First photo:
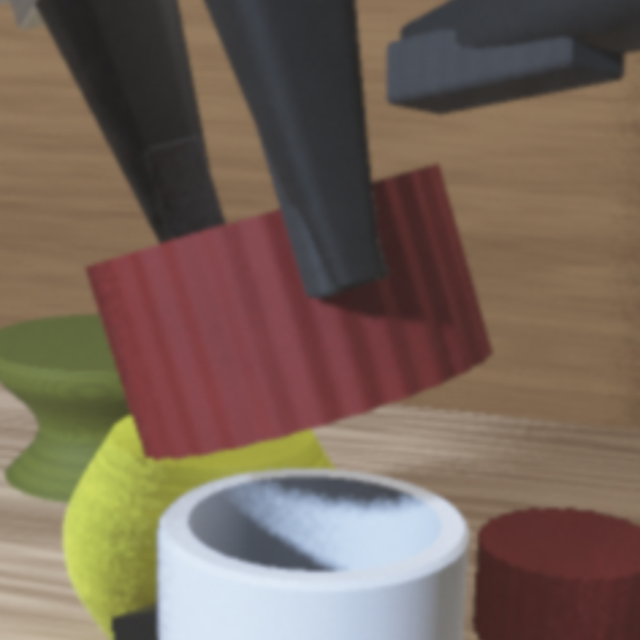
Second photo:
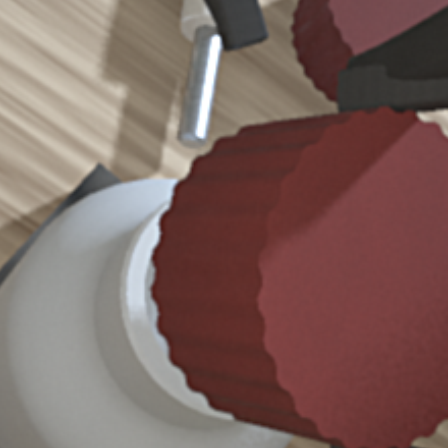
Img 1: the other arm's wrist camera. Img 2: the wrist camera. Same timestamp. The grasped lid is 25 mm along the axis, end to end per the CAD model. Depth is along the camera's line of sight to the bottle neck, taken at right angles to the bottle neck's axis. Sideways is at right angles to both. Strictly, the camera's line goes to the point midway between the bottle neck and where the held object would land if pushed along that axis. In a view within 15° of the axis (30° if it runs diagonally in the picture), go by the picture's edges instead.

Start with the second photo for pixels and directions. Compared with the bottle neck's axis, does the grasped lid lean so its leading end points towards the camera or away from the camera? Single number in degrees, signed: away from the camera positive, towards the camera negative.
-6
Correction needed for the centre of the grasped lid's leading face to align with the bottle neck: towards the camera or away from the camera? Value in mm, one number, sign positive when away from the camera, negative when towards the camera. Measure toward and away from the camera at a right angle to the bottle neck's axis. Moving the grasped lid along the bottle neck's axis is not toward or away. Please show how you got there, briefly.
The second photo: leading end at [281, 272], bottle neck at [241, 296]
The first photo: leading end at [318, 400], bottle neck at [315, 519]
Let g be the gap along the axis, d the offset away from the second photo's camera, and s the offset downward in the second photo
s ≈ -0.1 mm
In the second photo it looks 7.2 mm out along the axis: 0.43 g + 0.9 d = 7.2
In the first photo it looks 15.3 mm out along the axis: 0.93 g - 0.28 d + 0.25 s = 15.3
Solving: g = 16.5 mm, d = 0.1 mm
=> -0.1
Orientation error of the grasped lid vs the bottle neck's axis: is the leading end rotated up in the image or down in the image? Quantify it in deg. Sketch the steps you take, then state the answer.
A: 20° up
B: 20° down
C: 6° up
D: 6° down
Leading end at [281, 272]
20 mm back along its center line: [370, 278]
If it were straight, that would be at [341, 239]
The difference has a component of 48.7 px down in the image
At about 7.21 px/mm, that's 48.7 / 7.21 = 6.8 mm
Its rear end leans asin(6.8 / 20) = 20° that way, so its leading end points up in the image
=> A
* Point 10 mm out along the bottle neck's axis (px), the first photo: [317, 448]
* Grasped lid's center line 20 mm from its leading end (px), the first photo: [274, 252]
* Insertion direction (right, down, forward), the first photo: [-0.04, 0.96, 0.28]
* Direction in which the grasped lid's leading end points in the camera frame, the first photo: [0.28, 0.95, 0.12]
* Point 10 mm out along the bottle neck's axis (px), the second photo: [264, 283]
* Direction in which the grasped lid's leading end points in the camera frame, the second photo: [-0.66, 0.00, 0.75]
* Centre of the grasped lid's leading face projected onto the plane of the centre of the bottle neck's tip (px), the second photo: [241, 295]
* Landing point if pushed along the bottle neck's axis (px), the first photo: [315, 520]
